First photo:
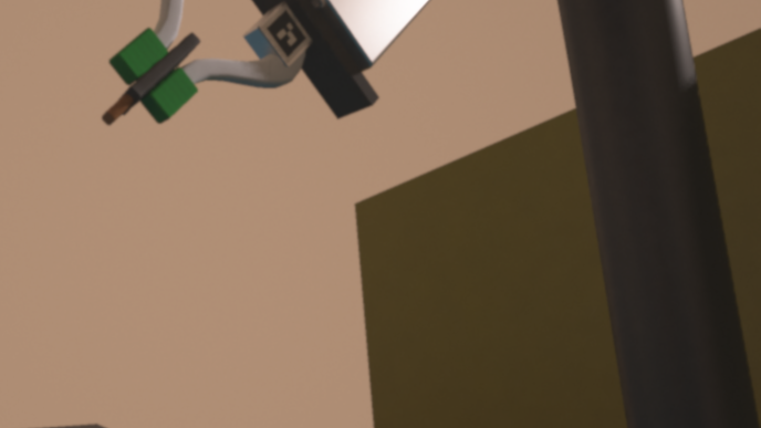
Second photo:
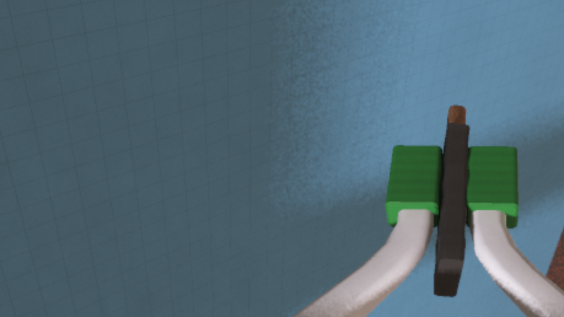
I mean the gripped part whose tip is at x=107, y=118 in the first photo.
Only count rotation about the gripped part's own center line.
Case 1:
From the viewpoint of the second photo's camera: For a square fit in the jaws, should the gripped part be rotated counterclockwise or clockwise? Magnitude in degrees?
counterclockwise, 8 deg
